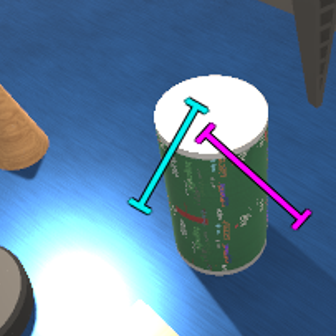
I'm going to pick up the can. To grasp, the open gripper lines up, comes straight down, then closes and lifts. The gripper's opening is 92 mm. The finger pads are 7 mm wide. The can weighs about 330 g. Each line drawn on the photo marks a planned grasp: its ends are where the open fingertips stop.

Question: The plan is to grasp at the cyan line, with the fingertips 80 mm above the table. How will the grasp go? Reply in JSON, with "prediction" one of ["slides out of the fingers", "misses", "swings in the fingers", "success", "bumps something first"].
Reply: {"prediction": "slides out of the fingers"}
